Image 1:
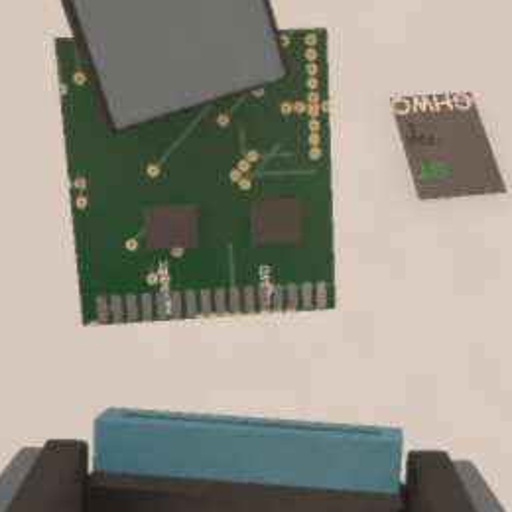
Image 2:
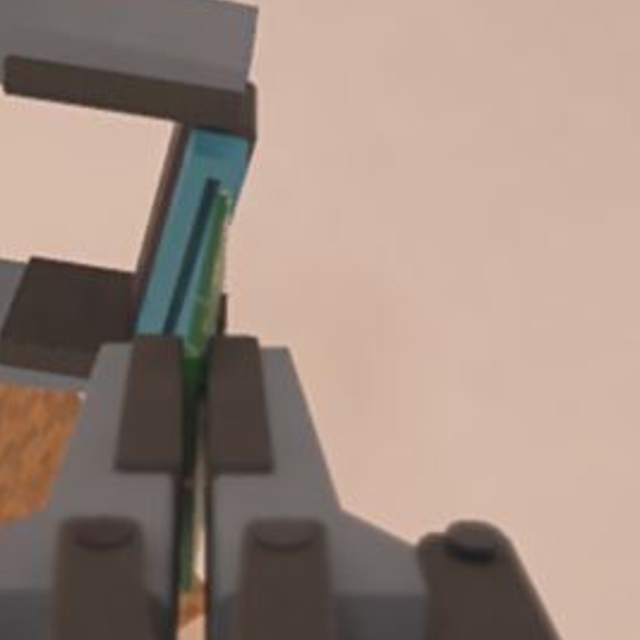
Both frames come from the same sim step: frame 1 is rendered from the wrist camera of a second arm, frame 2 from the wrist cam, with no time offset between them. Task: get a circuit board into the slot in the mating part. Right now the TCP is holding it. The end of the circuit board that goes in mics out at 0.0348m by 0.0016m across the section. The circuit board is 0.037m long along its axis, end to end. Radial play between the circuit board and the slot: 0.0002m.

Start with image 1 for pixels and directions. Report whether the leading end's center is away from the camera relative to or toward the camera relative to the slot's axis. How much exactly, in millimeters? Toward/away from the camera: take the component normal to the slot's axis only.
Away, 4.9 mm
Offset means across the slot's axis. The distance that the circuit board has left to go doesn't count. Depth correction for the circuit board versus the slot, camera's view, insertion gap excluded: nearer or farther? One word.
nearer
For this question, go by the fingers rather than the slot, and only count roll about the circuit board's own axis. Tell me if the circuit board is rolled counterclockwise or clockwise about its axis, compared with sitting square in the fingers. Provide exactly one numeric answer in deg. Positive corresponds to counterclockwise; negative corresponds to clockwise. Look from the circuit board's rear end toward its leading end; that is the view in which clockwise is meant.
0
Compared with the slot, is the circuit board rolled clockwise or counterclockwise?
Counterclockwise
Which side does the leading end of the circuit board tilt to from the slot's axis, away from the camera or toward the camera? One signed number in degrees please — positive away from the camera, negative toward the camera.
5
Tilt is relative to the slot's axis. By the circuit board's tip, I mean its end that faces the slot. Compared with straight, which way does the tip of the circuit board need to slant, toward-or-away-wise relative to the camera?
Toward the camera
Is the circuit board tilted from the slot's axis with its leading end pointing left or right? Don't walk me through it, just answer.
Right
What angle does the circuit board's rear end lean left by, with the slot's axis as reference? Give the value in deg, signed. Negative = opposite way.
6
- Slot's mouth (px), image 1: [250, 423]
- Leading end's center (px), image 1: [210, 316]
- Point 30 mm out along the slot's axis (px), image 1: [260, 201]
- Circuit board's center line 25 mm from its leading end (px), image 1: [198, 131]
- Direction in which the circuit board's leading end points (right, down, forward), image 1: [0.04, 0.96, 0.27]
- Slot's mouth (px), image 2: [185, 274]
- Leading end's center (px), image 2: [220, 303]
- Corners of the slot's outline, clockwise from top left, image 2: [207, 176], [221, 180], [166, 361], [153, 359]
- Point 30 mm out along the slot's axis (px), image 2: [175, 414]
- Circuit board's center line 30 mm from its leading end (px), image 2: [195, 440]
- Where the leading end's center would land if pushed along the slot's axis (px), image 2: [222, 245]
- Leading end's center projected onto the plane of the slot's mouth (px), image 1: [207, 414]
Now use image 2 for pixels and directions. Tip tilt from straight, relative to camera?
6° away from the camera.
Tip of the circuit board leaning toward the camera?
No
